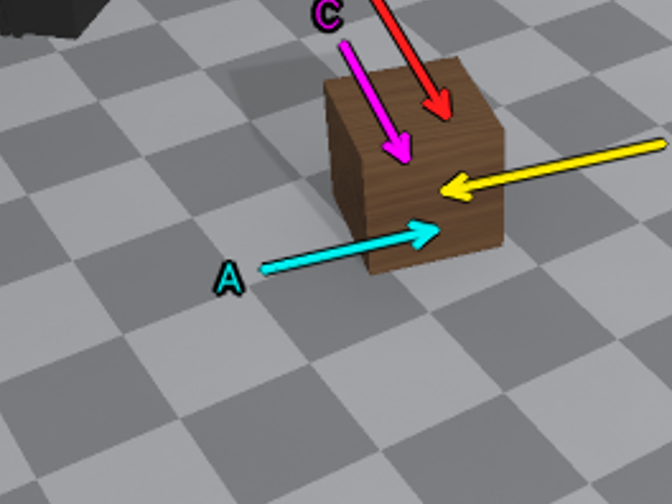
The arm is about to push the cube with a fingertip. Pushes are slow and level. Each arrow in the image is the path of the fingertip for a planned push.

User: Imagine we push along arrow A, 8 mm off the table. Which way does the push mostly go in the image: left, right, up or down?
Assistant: right

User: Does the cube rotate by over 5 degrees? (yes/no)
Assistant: yes
